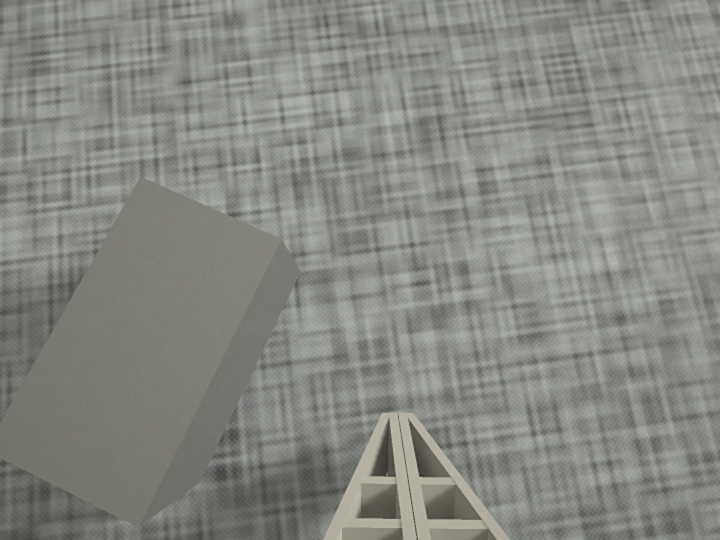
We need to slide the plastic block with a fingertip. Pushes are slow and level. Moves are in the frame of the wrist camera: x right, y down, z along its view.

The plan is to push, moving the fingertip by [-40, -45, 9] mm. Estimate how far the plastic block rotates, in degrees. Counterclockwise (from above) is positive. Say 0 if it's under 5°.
27
